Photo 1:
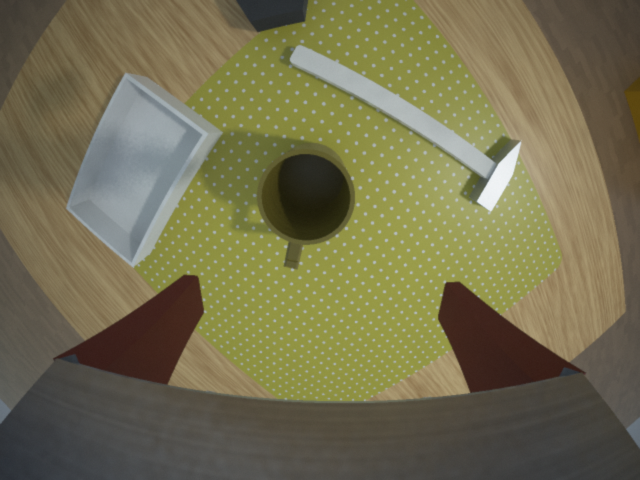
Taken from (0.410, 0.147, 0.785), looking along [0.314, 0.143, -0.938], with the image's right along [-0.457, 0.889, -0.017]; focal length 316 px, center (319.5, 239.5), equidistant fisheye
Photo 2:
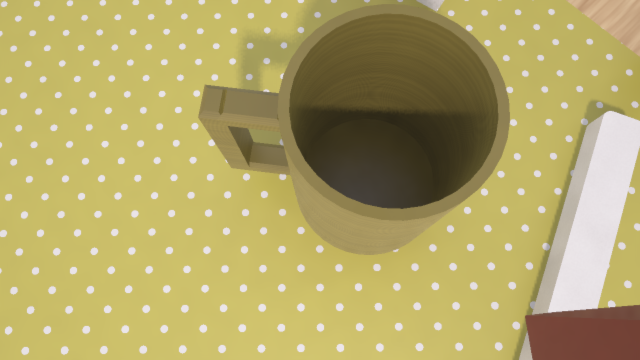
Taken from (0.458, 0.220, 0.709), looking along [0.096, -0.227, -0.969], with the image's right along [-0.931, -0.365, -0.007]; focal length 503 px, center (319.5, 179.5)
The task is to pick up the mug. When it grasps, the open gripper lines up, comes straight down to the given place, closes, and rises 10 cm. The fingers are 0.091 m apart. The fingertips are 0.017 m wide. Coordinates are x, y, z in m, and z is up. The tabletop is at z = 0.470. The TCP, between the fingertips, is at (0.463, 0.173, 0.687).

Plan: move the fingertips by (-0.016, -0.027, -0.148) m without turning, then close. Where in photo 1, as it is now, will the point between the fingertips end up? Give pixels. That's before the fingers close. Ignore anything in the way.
(302, 171)

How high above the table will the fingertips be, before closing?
0.069 m

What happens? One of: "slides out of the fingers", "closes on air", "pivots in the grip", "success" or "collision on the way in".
success

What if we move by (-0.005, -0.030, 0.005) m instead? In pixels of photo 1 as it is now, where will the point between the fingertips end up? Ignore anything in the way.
(246, 259)

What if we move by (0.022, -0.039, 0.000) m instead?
(203, 300)

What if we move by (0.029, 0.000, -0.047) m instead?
(297, 295)

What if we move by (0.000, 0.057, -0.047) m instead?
(415, 295)
